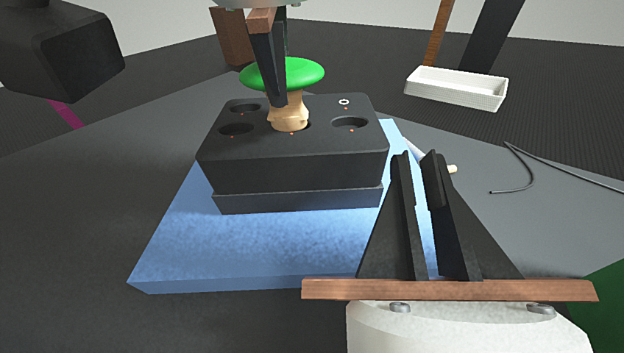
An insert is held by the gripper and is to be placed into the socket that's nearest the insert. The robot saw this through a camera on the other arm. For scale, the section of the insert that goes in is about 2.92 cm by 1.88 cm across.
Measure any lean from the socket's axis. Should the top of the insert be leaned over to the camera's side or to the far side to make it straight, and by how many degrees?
To the far side, 3 degrees.

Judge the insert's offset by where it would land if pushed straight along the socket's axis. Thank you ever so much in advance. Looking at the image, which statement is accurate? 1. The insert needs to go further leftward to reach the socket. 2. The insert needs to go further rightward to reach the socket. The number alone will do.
2

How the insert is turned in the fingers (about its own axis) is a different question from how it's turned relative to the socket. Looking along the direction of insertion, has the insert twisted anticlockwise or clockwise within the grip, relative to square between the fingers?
clockwise

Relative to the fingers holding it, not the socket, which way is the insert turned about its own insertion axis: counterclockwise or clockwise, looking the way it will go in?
Clockwise
